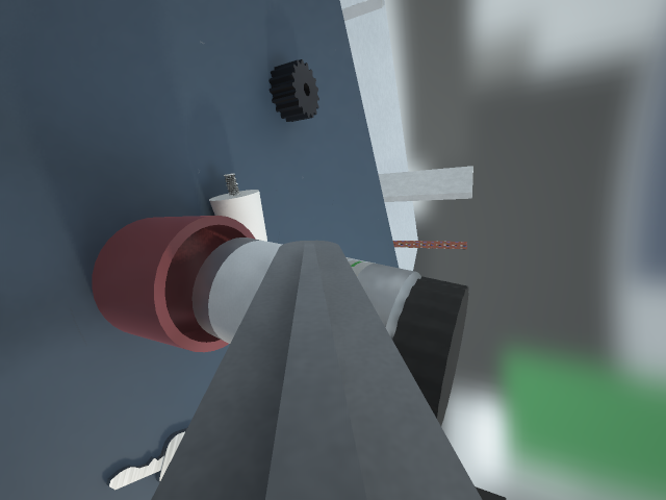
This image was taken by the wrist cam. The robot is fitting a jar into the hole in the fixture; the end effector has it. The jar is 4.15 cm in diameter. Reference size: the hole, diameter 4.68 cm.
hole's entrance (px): (221, 282)

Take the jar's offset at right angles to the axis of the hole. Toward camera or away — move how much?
5 mm toward the camera.

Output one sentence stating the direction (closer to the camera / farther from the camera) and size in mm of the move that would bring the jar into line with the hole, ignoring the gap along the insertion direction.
Move it 5 mm closer to the camera.
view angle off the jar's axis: 44°

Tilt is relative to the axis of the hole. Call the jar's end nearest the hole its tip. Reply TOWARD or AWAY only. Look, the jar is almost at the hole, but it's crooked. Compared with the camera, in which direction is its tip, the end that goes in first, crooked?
AWAY

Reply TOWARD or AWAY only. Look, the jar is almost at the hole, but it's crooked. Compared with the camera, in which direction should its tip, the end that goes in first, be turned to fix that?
TOWARD
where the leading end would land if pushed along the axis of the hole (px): (230, 285)
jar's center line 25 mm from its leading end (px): (281, 301)
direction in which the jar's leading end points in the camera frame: [-0.85, -0.16, 0.50]

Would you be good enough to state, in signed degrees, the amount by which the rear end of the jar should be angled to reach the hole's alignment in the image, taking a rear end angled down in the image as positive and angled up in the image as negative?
-8°

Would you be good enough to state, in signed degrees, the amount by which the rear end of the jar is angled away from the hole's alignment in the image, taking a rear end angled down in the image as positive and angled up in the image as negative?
+8°
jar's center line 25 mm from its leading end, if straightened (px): (285, 291)
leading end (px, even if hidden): (235, 285)
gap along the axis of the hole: 0.3 cm
